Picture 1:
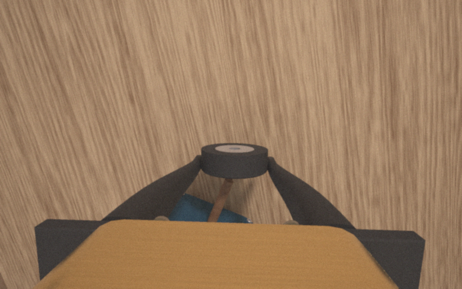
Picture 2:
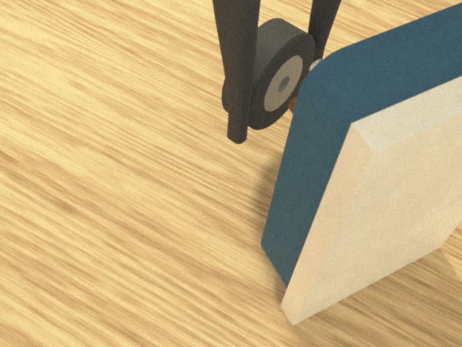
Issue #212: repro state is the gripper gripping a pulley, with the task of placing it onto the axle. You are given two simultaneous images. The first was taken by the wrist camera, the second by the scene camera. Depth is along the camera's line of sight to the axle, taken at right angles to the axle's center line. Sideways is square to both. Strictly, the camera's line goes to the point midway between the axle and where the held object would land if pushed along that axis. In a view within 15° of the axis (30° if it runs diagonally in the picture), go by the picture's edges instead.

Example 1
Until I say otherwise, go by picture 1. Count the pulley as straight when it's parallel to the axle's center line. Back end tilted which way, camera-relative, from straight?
Away from the camera.
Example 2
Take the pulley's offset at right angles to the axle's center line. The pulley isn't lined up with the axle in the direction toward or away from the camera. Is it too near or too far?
Too near
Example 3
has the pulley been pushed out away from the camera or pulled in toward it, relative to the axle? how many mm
pulled in toward the camera, 1 mm
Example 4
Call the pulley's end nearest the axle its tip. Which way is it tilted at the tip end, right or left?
right
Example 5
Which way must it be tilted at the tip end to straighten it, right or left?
left
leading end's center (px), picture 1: (234, 169)
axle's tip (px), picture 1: (230, 178)
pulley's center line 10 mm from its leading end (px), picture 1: (234, 154)
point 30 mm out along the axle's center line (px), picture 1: (246, 138)
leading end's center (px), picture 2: (283, 84)
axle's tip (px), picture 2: (292, 100)
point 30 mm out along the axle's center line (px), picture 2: (255, 49)
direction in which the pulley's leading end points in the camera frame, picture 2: [0.76, 0.54, -0.37]
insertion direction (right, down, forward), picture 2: [0.48, 0.76, -0.44]
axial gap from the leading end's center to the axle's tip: 8 mm
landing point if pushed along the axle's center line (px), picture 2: (293, 97)
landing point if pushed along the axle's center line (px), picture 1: (230, 179)
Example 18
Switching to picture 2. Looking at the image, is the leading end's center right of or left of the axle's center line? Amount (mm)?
right, 1 mm
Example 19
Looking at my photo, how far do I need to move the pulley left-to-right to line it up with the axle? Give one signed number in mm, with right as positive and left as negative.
-1 mm
